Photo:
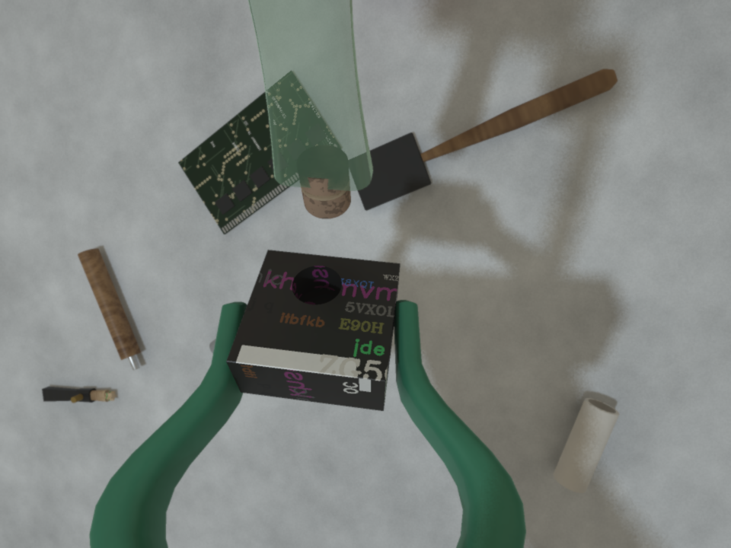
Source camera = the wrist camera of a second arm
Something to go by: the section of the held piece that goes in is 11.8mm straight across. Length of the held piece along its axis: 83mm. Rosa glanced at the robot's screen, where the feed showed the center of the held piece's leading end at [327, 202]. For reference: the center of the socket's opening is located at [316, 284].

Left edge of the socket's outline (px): [291, 287]
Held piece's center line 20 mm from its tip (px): [318, 136]
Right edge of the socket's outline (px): [341, 282]
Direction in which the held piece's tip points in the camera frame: [0.02, 0.57, 0.82]
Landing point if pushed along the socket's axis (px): [331, 245]

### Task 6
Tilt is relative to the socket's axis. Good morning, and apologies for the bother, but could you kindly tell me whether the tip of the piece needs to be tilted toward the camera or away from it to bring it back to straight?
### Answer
Toward

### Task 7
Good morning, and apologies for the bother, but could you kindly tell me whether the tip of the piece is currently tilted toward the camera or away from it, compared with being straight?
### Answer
Away

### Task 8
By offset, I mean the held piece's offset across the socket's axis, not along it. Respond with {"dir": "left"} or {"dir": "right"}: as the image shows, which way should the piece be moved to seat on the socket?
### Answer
{"dir": "left"}

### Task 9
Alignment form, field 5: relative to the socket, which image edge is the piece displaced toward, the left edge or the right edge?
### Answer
Right edge

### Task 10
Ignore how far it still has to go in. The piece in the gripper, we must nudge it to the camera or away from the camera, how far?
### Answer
To the camera, 13 mm.

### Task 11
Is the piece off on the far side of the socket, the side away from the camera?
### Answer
Yes

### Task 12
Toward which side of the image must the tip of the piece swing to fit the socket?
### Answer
Left
